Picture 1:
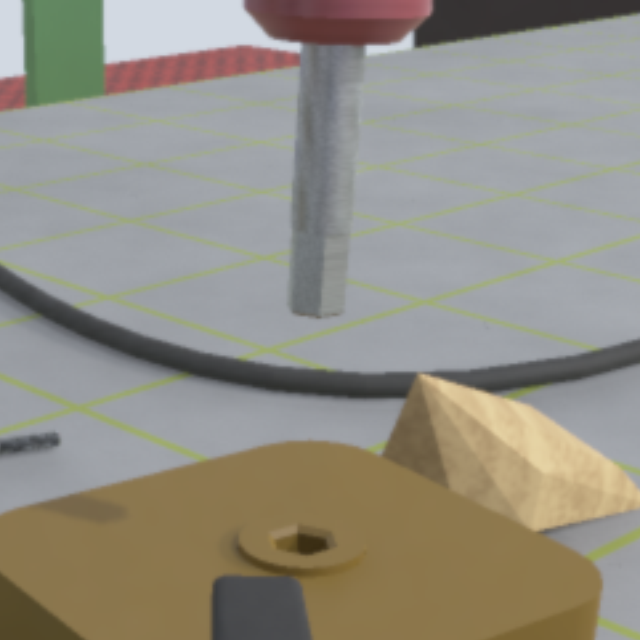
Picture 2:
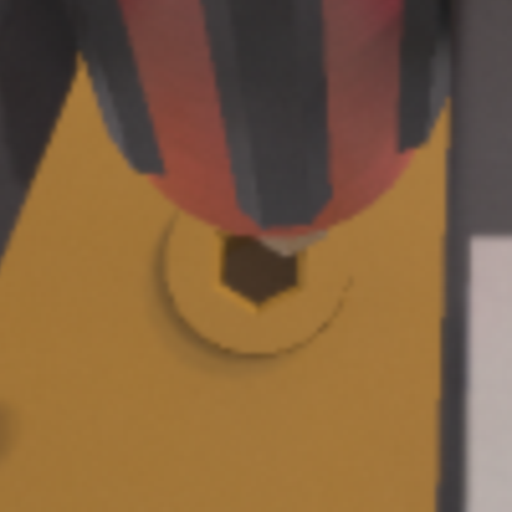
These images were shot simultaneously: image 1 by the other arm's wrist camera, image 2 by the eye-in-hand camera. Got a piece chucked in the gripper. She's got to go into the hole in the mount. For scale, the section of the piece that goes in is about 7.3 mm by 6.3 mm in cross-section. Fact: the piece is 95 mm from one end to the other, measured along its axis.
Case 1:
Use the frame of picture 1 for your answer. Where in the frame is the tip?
(315, 311)
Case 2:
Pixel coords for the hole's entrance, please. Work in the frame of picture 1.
(302, 539)
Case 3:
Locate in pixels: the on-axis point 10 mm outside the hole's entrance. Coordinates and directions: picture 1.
(305, 469)
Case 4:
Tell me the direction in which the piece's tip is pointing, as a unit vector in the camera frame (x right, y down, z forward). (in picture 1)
[-0.03, 0.91, 0.42]
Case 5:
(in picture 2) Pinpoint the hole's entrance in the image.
(258, 261)
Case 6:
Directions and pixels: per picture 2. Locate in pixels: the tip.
(289, 212)
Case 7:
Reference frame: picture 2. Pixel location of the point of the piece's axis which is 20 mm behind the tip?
(281, 142)
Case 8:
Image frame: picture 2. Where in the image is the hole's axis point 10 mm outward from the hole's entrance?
(255, 239)
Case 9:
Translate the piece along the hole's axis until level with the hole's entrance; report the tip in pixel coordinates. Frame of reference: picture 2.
(294, 287)
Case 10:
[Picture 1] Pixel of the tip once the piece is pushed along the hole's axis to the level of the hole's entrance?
(304, 553)
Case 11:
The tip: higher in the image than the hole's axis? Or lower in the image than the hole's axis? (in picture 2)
lower
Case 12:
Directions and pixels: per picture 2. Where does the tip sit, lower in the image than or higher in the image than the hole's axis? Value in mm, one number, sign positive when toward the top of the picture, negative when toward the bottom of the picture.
-2.4
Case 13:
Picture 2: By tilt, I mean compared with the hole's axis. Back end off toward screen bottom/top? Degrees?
Toward screen top, 2°
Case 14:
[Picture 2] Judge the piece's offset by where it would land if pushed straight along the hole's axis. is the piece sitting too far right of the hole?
yes
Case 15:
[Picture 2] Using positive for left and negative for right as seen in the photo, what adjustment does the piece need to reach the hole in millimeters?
+3.3 mm
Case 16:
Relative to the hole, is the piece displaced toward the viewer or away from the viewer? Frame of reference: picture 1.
Toward the viewer
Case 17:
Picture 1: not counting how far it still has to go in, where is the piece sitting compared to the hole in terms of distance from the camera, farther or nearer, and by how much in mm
nearer, 4.0 mm
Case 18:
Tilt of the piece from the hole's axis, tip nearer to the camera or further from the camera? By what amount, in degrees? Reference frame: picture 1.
2° nearer
